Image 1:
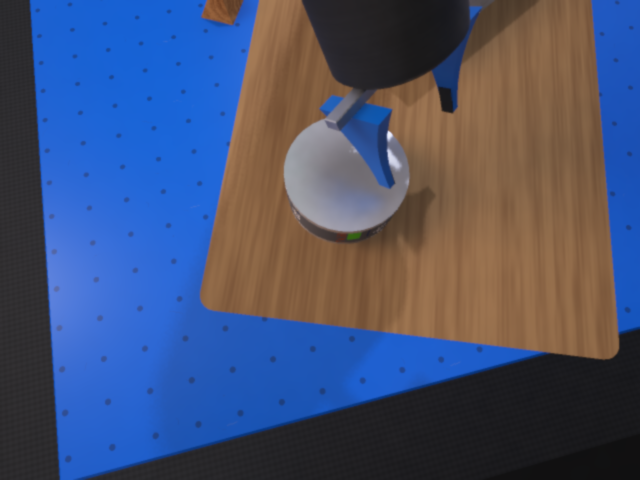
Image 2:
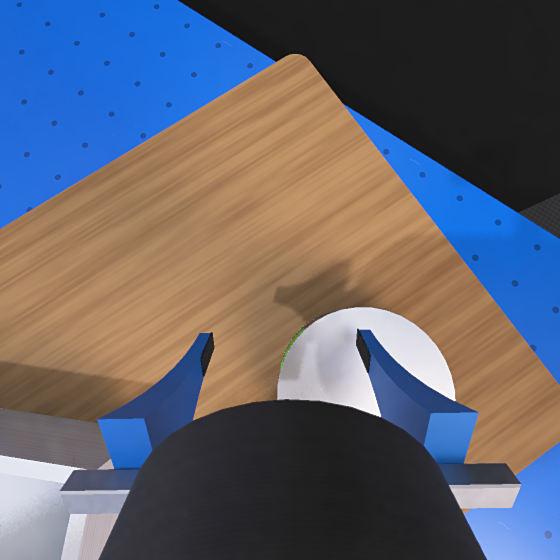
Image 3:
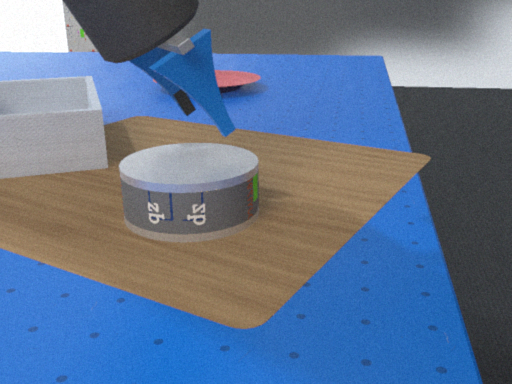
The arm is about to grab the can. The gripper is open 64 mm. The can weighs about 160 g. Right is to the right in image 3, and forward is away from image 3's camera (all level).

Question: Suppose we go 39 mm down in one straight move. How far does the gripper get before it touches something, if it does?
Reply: About 12 mm
